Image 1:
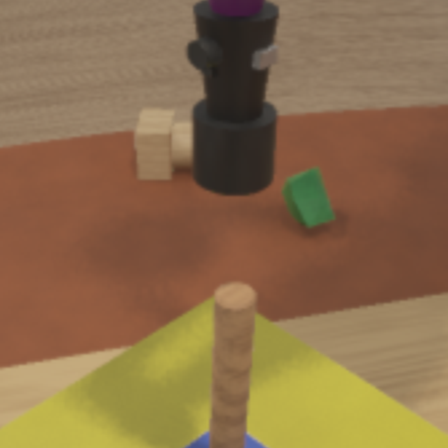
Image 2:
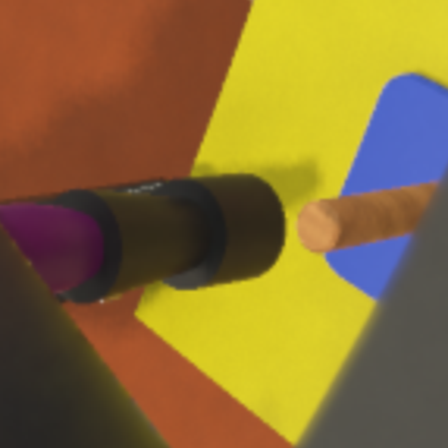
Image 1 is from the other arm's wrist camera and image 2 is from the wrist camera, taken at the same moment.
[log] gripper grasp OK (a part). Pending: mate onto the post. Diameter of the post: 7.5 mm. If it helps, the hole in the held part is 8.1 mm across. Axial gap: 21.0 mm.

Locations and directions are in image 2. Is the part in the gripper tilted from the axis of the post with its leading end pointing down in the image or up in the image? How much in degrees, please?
0°
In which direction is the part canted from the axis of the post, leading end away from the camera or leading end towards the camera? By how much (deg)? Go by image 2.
0°
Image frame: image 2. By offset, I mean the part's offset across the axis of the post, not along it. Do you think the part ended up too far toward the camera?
Yes
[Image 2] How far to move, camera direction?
4 mm away from the camera.
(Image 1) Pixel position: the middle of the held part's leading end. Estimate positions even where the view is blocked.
[233, 176]
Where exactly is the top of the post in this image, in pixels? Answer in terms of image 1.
[235, 293]
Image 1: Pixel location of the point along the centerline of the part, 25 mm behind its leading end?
[235, 33]
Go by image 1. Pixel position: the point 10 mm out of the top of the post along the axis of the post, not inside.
[238, 246]
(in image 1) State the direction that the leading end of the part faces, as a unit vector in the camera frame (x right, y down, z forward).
[0.04, 0.73, 0.68]
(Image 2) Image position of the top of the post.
[315, 227]
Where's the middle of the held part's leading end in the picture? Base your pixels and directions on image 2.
[244, 226]
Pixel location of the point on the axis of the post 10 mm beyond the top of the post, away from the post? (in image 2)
[272, 234]
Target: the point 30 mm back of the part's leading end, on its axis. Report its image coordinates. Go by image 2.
[73, 247]
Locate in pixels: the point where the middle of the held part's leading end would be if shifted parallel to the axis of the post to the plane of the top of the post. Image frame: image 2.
[338, 211]
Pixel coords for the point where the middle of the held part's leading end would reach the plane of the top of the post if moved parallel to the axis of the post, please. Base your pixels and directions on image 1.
[229, 277]
